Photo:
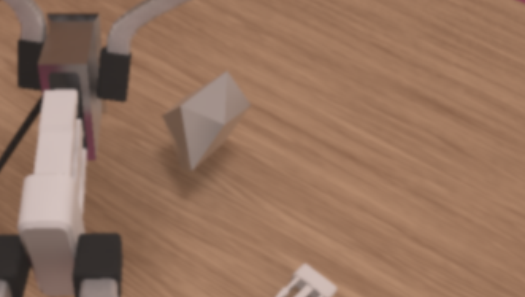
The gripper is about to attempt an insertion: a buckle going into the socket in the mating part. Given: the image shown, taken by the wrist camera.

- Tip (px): (66, 124)

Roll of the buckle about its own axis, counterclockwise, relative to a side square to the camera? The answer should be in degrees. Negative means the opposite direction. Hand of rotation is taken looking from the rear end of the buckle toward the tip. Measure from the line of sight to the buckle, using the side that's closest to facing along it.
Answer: 12
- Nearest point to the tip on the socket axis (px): (63, 142)
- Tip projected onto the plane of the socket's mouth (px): (72, 98)
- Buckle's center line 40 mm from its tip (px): (55, 252)
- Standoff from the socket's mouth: 15 mm

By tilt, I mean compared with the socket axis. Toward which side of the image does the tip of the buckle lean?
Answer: Left

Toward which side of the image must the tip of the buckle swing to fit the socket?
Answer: Right
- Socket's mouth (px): (68, 115)

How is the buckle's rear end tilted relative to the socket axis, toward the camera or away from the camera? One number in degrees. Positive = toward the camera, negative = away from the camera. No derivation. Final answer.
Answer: -13

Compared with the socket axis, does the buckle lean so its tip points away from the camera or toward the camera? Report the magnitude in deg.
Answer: Toward, 13 degrees

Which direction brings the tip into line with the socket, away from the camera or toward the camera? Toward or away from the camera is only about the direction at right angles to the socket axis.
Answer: Away

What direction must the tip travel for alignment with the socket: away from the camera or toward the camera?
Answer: Away
